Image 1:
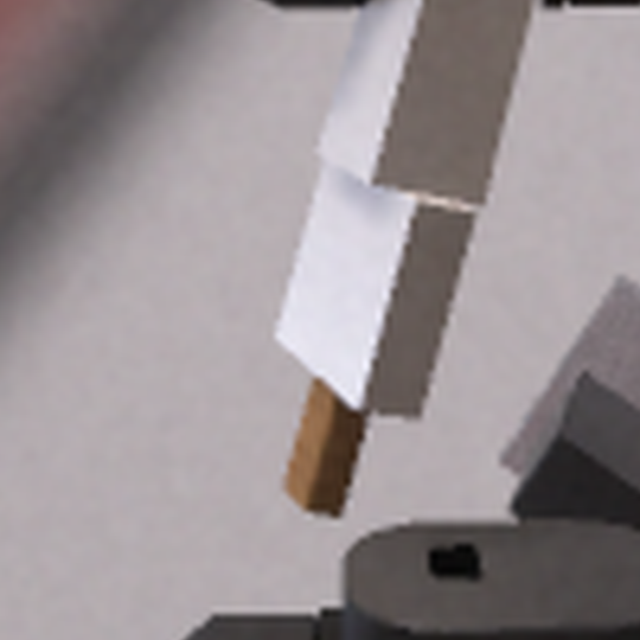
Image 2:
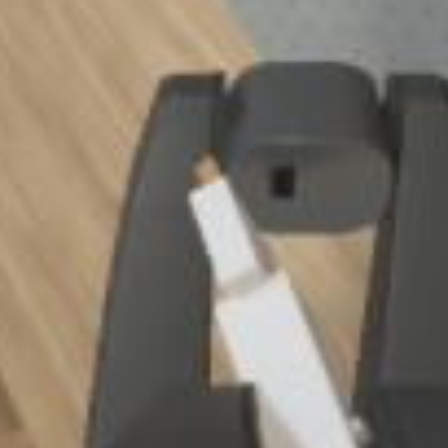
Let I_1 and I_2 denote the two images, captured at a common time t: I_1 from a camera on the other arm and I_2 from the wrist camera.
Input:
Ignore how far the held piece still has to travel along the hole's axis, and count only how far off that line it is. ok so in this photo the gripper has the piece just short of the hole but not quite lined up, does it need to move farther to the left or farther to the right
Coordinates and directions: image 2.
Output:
farther to the right
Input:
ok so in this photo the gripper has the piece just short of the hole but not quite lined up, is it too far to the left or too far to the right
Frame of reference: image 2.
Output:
too far to the left
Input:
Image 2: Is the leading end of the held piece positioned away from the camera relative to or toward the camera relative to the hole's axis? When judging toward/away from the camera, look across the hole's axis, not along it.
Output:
Toward
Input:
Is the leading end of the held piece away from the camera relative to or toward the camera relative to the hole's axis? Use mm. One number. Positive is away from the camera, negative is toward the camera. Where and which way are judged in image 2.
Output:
-4.9
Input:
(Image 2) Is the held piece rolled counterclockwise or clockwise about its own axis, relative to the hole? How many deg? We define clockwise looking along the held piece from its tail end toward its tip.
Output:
Hard to tell from this view: somewhere between 2.0° clockwise and 34.0° counterclockwise. A closer look or another angle would help.
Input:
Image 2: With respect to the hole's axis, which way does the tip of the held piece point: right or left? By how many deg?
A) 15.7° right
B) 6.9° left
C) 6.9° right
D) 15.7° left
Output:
D
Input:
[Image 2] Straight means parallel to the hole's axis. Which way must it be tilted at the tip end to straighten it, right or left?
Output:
right
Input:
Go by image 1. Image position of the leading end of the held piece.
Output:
(310, 501)
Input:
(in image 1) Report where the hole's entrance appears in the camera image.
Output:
(454, 562)
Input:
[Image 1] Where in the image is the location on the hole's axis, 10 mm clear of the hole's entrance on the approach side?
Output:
(453, 410)
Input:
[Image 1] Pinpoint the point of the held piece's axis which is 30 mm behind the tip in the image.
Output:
(427, 75)
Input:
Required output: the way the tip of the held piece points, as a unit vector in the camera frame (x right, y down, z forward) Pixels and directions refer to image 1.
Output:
[-0.27, 0.96, -0.01]
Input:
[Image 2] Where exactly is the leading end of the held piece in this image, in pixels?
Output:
(210, 171)
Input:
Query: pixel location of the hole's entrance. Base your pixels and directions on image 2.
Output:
(282, 183)
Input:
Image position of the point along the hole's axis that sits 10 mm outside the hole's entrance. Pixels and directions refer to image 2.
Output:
(285, 241)
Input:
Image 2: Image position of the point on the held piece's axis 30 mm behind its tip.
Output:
(284, 363)
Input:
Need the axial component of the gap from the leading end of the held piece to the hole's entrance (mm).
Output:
2.5 mm
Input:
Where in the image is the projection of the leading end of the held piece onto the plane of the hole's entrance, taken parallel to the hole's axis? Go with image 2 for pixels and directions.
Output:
(210, 157)
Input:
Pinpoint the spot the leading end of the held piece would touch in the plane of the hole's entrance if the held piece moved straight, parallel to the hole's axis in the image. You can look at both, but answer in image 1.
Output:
(310, 538)
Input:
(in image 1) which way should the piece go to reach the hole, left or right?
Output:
right
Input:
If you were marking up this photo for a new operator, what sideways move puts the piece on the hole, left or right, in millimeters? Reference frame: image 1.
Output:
Right, 9.6 mm
